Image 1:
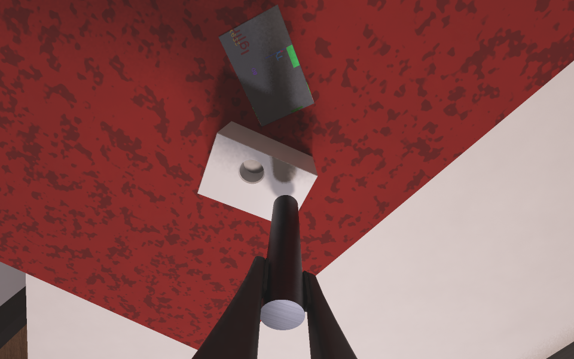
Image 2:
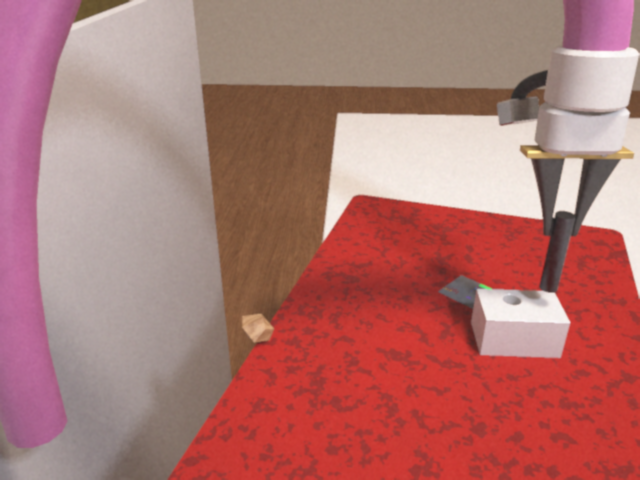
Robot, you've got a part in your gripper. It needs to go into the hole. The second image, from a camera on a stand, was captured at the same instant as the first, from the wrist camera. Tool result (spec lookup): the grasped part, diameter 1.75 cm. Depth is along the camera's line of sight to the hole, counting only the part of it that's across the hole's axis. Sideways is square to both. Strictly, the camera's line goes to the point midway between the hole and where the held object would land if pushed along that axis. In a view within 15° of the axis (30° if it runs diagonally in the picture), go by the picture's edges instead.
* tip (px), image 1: (285, 205)
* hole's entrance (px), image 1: (251, 171)
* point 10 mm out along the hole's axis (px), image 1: (249, 177)
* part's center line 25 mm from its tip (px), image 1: (285, 227)
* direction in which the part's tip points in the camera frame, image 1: [0.01, -0.41, 0.91]
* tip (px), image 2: (548, 288)
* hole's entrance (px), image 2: (511, 299)
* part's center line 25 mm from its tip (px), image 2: (553, 266)
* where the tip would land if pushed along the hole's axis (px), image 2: (544, 303)
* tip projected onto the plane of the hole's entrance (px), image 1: (286, 193)
